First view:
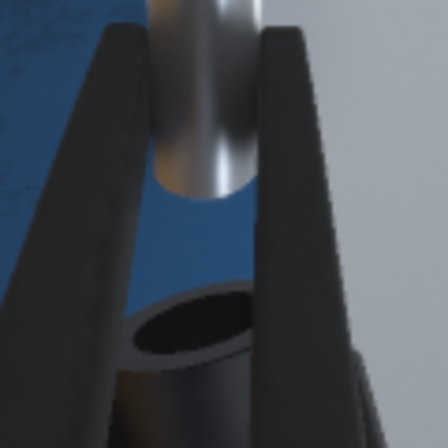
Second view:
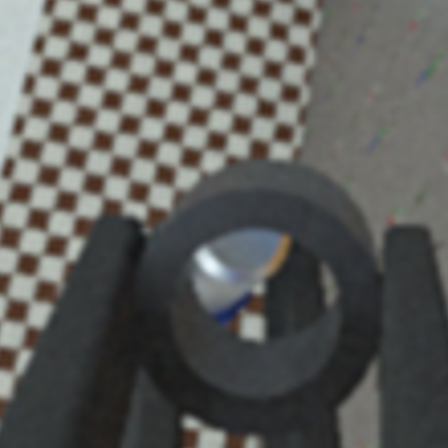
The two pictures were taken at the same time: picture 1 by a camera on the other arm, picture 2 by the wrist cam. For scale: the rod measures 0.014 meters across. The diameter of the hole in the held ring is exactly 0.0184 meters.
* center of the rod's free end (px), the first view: (204, 171)
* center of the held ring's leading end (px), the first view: (201, 321)
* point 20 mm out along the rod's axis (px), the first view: (205, 288)
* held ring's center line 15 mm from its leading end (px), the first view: (225, 434)
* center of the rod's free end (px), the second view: (241, 231)
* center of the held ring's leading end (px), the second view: (267, 267)
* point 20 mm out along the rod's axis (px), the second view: (269, 201)
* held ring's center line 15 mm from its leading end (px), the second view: (258, 302)
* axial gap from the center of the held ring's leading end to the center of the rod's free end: 18.0 mm
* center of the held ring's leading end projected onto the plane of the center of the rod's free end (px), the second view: (242, 288)
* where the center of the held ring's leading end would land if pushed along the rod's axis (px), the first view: (200, 212)

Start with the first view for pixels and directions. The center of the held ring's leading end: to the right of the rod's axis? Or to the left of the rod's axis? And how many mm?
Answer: left, 0.6 mm

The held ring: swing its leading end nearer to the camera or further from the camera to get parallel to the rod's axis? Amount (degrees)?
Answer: nearer, 25 deg

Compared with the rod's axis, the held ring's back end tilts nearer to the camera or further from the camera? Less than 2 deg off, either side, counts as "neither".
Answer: nearer

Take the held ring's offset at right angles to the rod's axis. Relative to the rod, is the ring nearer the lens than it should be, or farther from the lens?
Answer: Nearer

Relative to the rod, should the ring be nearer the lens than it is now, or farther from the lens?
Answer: Farther

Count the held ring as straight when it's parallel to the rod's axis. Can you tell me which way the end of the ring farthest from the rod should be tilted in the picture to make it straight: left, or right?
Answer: Left

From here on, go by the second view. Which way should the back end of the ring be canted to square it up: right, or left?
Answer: It should be canted right.

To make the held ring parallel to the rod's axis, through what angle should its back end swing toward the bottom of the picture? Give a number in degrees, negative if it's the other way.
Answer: -24
